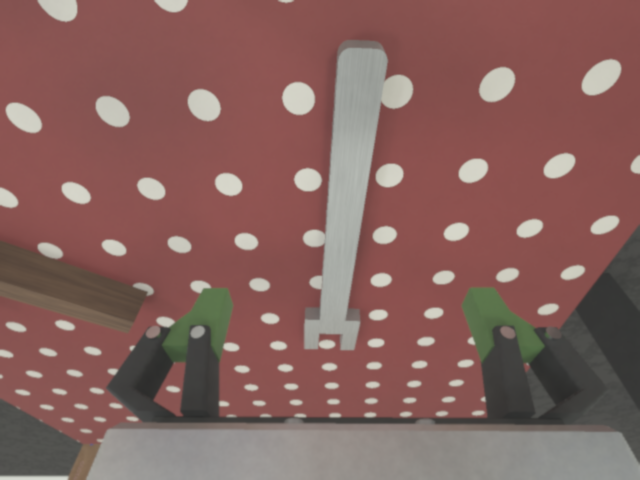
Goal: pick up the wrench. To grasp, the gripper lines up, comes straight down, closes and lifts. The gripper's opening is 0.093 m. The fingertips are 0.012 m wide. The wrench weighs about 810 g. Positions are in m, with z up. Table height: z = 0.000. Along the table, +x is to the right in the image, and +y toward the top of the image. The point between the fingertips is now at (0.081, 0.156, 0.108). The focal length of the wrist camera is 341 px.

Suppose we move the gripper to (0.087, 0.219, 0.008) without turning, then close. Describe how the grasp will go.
It swings in the fingers, since they grip too far from its center of mass.

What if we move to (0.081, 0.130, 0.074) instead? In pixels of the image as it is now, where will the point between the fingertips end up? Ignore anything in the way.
(341, 273)

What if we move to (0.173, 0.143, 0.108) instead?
(562, 317)

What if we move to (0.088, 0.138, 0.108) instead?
(359, 322)

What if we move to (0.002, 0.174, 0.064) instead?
(169, 193)
